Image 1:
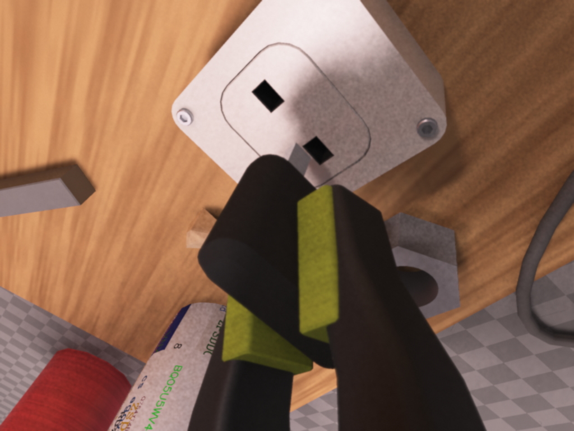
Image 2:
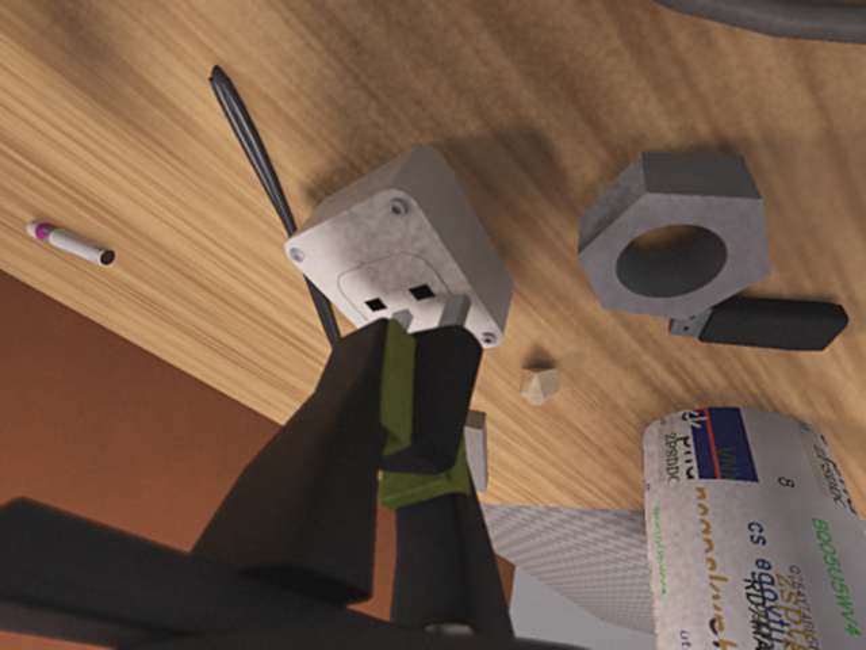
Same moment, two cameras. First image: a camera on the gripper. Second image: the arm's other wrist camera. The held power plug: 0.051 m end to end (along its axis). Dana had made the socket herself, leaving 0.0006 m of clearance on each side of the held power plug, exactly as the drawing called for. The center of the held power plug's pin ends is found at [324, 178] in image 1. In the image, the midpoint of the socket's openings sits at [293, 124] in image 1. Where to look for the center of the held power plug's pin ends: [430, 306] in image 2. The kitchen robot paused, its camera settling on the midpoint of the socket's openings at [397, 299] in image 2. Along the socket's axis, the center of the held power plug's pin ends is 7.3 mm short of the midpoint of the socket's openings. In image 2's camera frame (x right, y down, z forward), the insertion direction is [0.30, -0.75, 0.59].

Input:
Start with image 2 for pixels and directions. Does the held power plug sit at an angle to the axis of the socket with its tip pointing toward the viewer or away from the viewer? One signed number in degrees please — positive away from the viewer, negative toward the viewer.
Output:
1.2

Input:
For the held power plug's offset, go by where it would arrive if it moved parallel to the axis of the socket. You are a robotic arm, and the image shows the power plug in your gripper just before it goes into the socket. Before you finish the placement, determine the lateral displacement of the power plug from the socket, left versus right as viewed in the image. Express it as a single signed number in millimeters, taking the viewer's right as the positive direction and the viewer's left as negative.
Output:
+11 mm

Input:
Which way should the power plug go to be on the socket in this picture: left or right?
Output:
left

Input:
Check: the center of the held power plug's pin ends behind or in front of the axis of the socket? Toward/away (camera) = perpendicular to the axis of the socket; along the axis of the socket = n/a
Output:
in front

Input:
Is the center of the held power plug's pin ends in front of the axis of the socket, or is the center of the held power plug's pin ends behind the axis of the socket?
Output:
in front

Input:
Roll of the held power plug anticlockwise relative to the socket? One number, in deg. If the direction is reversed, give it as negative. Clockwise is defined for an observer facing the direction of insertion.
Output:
0.2

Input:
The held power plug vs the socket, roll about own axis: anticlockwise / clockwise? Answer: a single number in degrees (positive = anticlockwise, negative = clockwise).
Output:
0.2

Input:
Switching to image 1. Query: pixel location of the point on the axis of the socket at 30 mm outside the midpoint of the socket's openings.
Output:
[263, 180]

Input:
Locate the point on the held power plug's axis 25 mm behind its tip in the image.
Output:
[307, 234]

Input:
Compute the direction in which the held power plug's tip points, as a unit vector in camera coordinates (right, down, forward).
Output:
[0.24, -0.63, 0.74]

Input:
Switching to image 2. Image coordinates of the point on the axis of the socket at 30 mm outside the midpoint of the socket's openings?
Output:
[363, 368]

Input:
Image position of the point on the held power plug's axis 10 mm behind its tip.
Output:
[421, 330]

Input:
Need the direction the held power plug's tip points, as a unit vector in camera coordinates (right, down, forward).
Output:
[0.28, -0.74, 0.61]

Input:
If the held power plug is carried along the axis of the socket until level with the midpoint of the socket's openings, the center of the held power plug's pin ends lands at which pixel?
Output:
[437, 290]

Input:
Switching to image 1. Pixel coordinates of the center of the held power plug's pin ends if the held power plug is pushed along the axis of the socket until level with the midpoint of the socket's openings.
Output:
[328, 165]

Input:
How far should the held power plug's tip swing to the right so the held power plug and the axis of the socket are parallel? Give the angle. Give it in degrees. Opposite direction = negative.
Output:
1.3
